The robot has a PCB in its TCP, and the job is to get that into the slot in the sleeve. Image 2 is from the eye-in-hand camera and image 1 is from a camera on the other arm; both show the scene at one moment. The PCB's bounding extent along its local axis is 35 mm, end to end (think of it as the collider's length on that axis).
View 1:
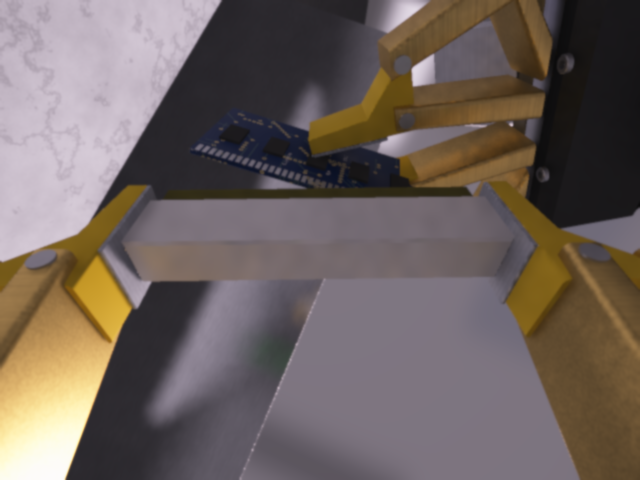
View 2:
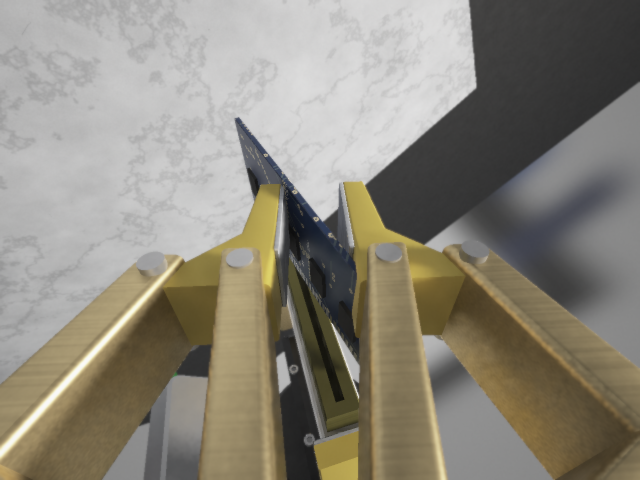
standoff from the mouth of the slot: 7 mm
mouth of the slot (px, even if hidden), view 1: x=318, y=201
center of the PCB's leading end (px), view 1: x=308, y=186
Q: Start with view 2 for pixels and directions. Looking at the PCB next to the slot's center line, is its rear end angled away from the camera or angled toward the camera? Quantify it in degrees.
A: toward, 10.0 deg
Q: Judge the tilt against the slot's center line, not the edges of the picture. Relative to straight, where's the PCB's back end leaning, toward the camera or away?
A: It's leaning toward the camera.
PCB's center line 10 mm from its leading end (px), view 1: x=314, y=170
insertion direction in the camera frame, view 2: [0.06, 0.76, 0.65]
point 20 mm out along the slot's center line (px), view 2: x=299, y=245
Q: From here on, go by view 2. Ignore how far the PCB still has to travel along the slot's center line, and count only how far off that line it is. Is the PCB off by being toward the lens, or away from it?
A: Away from the lens, 3 mm.
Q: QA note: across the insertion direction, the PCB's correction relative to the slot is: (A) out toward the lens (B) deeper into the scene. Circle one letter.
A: A
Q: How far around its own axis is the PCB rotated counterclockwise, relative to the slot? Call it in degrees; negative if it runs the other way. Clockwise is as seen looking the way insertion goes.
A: 14.2
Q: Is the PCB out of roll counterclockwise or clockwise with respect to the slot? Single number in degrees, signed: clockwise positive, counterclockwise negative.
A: -14.2
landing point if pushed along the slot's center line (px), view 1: x=308, y=200
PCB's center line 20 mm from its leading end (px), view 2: x=295, y=228
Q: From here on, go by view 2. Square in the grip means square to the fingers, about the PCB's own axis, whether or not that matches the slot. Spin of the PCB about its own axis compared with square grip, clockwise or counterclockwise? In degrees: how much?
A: counterclockwise, 27.7 deg
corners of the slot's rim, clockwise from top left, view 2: x=282, y=228, x=288, y=226, x=343, y=396, x=334, y=399
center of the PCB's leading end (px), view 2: x=300, y=270
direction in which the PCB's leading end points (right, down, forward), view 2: [0.02, 0.64, 0.77]
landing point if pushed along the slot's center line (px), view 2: x=302, y=285
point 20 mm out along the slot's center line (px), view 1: x=317, y=167
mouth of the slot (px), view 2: x=305, y=291
